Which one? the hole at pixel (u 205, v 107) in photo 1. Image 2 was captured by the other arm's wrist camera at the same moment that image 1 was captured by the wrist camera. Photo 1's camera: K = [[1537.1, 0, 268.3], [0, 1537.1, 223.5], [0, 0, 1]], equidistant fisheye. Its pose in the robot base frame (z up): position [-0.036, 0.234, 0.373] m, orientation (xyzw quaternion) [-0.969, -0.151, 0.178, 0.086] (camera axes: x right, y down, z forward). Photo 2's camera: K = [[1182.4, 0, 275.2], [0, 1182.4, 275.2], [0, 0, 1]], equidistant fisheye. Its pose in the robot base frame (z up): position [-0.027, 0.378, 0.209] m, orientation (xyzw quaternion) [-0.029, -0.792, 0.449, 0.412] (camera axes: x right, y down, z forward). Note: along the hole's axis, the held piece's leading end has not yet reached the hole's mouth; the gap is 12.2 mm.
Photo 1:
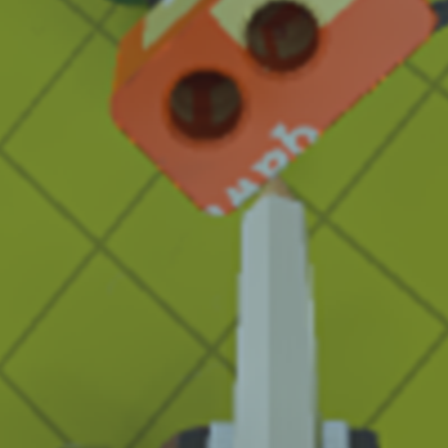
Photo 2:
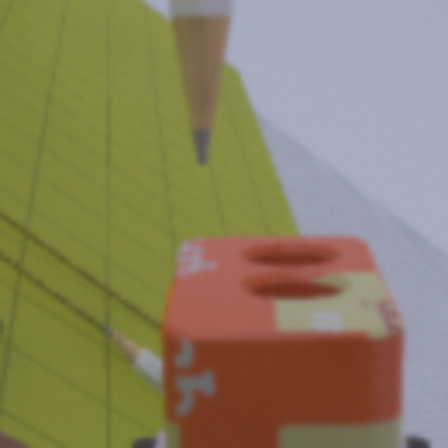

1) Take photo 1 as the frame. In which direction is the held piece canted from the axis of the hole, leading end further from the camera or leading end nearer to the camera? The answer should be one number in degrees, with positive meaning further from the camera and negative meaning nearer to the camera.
-2
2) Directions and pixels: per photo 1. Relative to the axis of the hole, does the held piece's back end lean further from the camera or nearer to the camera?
further
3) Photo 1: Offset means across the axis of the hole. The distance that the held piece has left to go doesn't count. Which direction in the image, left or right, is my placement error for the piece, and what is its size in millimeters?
Right, 8.6 mm
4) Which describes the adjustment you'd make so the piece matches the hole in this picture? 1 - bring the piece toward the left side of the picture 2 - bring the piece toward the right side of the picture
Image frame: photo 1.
1
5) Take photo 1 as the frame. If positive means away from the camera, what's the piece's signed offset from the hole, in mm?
+7.6 mm
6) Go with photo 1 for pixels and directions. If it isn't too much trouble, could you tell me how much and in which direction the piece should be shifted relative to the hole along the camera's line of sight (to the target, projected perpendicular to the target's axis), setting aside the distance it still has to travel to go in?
7.6 mm toward the camera
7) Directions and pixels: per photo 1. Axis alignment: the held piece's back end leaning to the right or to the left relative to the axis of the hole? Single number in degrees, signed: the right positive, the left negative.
-4
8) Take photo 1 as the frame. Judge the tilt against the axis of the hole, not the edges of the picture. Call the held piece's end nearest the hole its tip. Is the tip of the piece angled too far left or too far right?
Too far right
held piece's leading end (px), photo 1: (275, 174)
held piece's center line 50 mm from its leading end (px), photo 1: (277, 332)
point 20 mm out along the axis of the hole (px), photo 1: (208, 148)
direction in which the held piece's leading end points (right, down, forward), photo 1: [0.00, -0.38, 0.93]
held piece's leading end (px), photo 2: (201, 165)
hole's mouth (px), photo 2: (290, 254)
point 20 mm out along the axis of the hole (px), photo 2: (289, 100)
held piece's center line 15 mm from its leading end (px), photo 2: (201, 45)
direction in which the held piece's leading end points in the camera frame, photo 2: [0.00, 0.98, 0.18]
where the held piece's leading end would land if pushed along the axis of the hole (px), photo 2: (203, 260)
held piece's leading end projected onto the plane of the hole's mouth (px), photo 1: (270, 148)
